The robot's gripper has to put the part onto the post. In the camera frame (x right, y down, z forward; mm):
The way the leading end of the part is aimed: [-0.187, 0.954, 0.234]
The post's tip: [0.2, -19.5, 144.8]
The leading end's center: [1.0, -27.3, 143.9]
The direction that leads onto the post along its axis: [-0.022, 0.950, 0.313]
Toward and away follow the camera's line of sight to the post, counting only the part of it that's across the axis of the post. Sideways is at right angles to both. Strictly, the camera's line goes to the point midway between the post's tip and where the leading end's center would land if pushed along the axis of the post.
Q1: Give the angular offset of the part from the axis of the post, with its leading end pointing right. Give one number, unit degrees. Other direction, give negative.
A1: -9
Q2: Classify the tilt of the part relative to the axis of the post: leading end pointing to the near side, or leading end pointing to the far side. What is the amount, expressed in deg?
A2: near side, 5°
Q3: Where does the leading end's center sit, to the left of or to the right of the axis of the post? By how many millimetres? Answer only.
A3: right, 0.6 mm
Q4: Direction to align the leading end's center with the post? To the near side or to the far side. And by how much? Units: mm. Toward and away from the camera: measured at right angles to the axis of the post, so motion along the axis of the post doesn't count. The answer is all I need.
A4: near side, 1.6 mm
